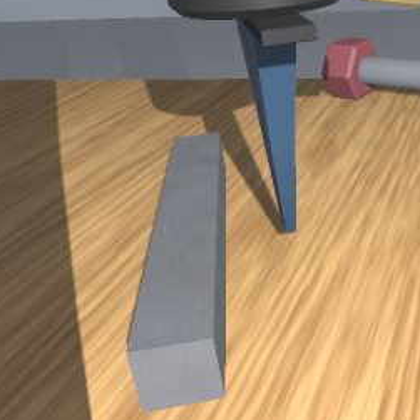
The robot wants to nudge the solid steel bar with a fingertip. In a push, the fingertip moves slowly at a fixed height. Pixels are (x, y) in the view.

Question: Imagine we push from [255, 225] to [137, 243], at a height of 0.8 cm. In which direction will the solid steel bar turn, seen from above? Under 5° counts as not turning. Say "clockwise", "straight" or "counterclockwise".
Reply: counterclockwise
